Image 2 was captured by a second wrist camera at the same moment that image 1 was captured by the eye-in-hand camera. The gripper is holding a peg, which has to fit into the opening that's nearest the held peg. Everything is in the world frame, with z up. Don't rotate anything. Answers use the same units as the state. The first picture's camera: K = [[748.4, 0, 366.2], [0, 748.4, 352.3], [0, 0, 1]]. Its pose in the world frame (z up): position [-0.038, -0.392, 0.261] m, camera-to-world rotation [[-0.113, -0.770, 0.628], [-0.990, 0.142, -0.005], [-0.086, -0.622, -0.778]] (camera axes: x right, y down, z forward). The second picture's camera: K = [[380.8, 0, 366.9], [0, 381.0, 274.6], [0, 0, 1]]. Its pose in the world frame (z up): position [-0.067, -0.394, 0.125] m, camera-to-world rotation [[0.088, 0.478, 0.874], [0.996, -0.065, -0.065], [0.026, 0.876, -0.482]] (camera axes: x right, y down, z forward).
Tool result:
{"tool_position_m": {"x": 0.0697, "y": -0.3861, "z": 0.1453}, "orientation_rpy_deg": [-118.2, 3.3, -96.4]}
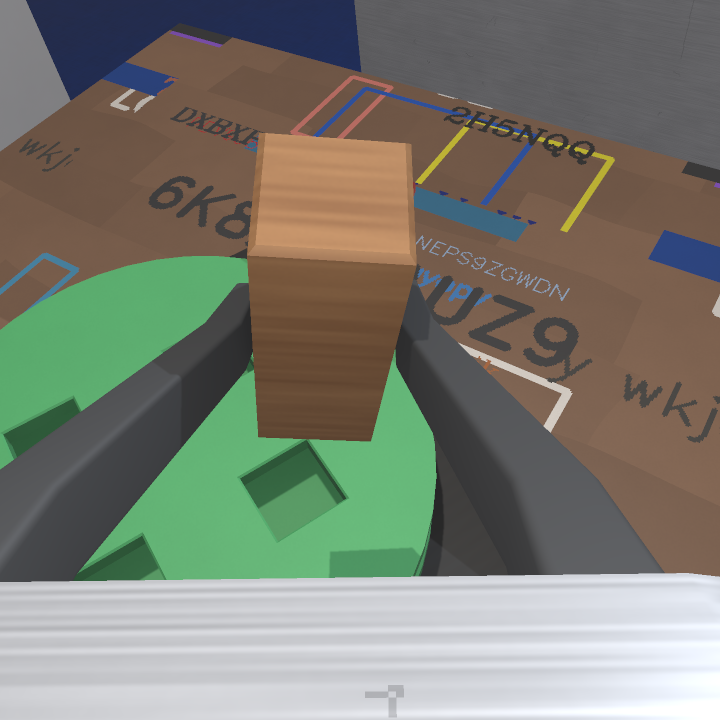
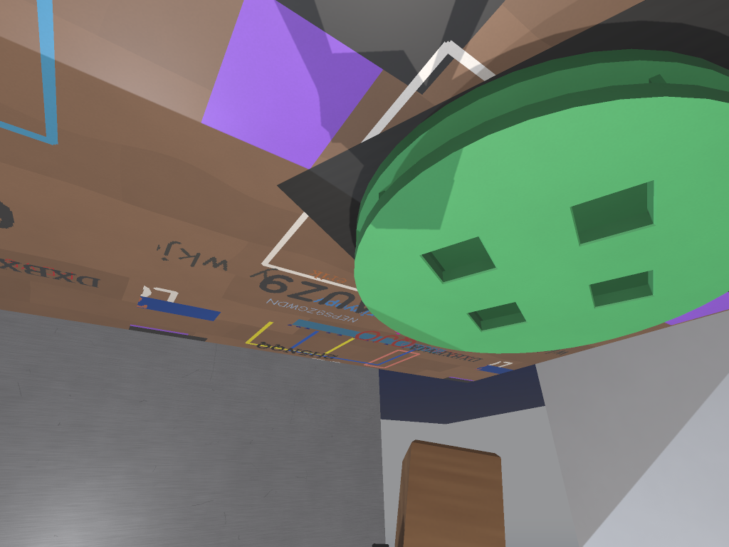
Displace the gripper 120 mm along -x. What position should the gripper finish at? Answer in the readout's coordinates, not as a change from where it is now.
{"x": -0.0503, "y": -0.3861, "z": 0.1453}

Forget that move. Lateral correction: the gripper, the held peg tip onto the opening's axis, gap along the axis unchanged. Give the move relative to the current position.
{"x": 0.0144, "y": 0.0143, "z": 0.0021}
